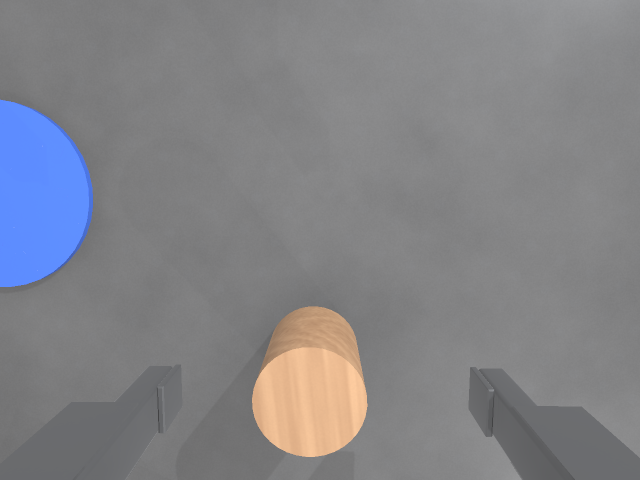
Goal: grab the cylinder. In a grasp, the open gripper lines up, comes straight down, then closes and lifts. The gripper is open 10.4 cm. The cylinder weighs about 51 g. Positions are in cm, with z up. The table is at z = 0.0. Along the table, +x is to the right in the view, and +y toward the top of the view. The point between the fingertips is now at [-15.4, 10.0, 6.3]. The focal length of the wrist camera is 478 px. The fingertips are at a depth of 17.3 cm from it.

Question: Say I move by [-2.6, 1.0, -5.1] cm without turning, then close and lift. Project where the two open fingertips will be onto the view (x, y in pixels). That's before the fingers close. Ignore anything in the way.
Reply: [159, 318] and [381, 319]

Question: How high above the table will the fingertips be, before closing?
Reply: 1.2 cm

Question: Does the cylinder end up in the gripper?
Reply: No.
